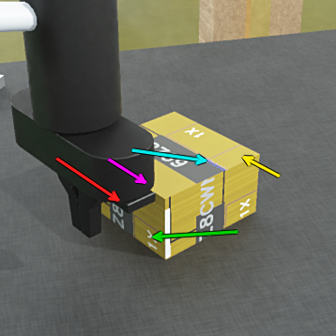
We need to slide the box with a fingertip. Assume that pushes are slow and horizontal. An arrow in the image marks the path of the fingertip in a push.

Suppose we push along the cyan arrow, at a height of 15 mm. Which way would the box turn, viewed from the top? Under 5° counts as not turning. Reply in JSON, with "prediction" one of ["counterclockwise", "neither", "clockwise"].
{"prediction": "clockwise"}
